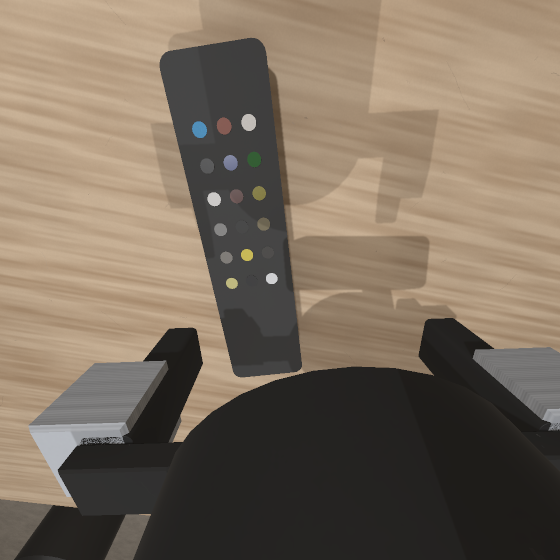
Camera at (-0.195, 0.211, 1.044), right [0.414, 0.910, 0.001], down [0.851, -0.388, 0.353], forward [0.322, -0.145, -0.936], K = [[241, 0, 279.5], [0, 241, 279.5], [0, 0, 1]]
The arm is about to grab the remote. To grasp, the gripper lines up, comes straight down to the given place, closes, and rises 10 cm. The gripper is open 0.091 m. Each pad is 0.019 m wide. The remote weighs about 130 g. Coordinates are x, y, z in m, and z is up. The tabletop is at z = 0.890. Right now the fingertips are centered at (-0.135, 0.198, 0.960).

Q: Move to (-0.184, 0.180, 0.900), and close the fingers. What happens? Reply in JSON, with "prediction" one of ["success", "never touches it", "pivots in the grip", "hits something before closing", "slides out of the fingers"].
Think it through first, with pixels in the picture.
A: Open fingertips: (162, 232) and (316, 226)
Their height above the table: 0.010 m
Way in: clear.
The fingers overlap it by 0.009 m from their tips.
Width at the pads: 0.049 m
Once gripped, the pads press on it about 5° from head-on.
Weight: about 130 g
Center of mass: (248, 244), 0.010 m horizontally from the middle of where it's gripped
The pads can hold that.
Answer: {"prediction": "success"}
